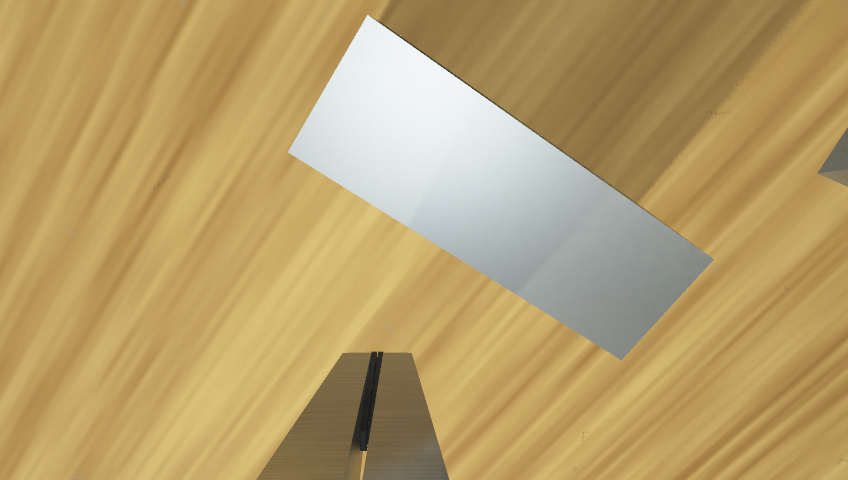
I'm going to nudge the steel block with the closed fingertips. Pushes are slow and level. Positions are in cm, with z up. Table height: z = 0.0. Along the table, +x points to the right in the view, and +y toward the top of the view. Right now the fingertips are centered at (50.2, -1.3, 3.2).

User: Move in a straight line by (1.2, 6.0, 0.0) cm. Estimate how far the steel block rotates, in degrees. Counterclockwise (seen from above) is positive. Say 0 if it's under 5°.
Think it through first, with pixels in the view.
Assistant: The push goes from (377, 359) to (427, 110).
In the view, it goes mostly up.
The center of mass is at (495, 182). Projected to the push's height, it's at (501, 194).
The push's line passes left of the center of mass.
Pushing up, left of the center of mass, turns it clockwise.
Answer: -35

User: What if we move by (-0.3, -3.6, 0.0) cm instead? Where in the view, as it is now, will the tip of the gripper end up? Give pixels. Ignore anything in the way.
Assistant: (370, 472)
